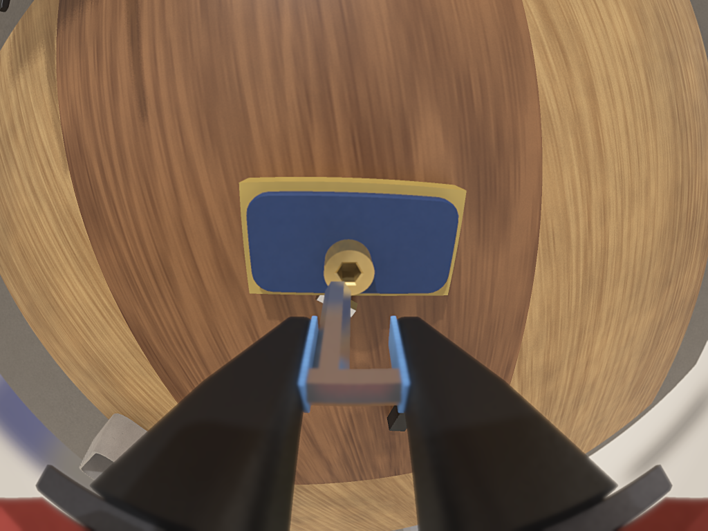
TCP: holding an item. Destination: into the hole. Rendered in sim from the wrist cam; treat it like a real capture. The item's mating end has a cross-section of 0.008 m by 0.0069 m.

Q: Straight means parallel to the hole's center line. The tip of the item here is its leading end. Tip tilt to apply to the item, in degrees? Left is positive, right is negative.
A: +3°
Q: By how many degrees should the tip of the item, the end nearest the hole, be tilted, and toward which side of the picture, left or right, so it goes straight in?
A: 3° to the left
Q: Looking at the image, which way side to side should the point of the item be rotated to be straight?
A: Left
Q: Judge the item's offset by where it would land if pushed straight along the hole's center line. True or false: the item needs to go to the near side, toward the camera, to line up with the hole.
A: True
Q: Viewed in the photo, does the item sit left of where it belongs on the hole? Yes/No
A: Yes
